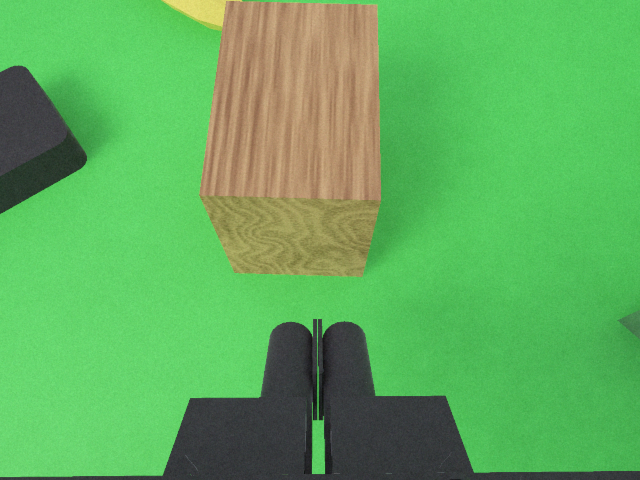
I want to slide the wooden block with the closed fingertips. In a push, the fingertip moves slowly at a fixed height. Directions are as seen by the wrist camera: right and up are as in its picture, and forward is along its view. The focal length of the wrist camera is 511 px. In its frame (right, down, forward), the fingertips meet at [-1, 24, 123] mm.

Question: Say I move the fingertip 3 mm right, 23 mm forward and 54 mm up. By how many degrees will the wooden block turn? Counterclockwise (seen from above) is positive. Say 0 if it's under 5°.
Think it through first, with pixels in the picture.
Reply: The push goes from [317, 340] to [328, 134].
In the picture, it goes mostly up.
The center of mass is at [299, 150]. Projected to the push's height, it's at [298, 123].
The push's line passes right of the center of mass.
Pushing up, right of the center of mass, turns it counterclockwise.
Answer: 14
